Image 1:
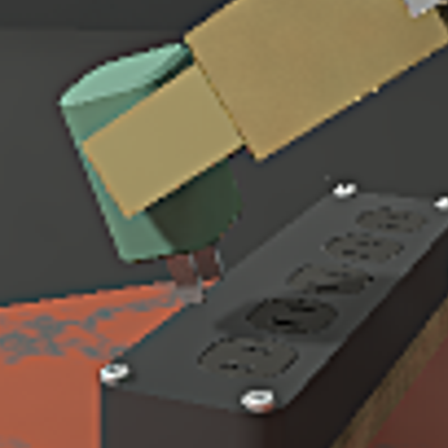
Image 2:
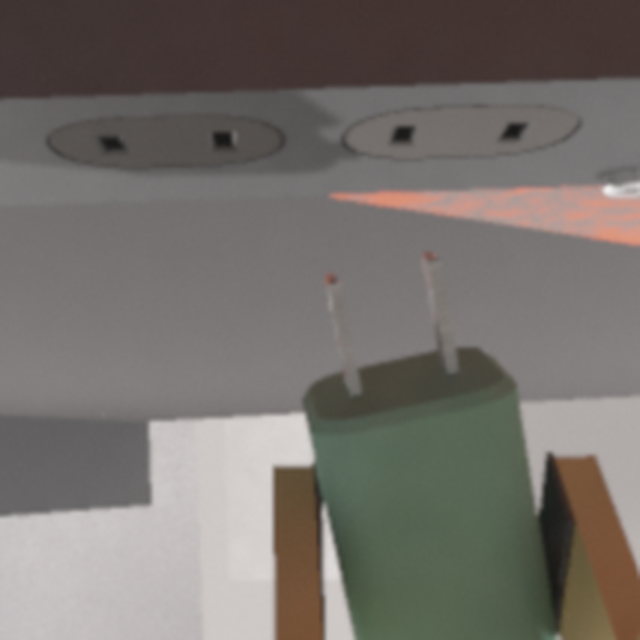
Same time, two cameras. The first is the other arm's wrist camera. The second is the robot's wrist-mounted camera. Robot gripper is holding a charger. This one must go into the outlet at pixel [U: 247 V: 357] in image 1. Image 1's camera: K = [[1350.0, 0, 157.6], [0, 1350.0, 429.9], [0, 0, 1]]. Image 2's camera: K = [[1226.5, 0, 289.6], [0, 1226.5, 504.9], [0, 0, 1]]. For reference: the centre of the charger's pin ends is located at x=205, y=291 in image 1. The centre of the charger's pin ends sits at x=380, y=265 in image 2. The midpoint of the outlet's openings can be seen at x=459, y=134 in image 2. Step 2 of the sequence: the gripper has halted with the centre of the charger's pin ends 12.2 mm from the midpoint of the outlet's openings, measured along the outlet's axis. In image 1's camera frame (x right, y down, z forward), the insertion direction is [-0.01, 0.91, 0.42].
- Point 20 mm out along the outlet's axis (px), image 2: x=464, y=310
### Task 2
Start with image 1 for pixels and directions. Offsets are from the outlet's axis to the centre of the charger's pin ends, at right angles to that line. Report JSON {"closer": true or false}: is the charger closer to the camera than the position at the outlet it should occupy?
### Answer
{"closer": false}
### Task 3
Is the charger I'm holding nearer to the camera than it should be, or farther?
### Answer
It's farther than it should be.
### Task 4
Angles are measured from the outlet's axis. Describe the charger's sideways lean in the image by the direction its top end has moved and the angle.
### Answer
Left, 21°
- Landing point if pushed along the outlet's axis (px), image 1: x=203, y=336
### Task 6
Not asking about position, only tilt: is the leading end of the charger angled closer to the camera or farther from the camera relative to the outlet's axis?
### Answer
Farther
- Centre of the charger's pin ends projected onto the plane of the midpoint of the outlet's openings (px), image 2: x=377, y=168
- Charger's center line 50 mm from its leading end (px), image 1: x=134, y=101
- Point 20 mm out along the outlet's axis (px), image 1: x=251, y=278
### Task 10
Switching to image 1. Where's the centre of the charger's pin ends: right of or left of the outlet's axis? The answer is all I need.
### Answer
Left
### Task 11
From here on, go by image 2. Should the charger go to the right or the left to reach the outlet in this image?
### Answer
The right
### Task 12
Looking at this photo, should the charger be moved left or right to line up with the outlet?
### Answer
It should be moved right.
